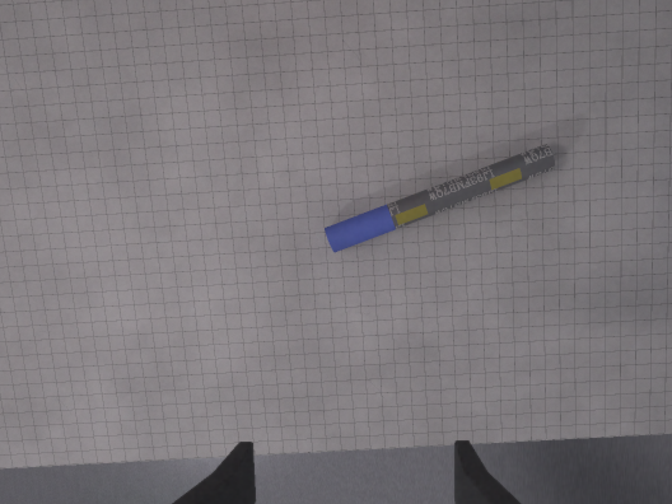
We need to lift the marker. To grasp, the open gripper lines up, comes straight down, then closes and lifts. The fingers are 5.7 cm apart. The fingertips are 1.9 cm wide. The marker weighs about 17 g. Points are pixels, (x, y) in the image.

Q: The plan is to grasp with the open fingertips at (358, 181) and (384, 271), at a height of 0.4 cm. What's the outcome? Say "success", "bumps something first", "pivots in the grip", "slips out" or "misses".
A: success
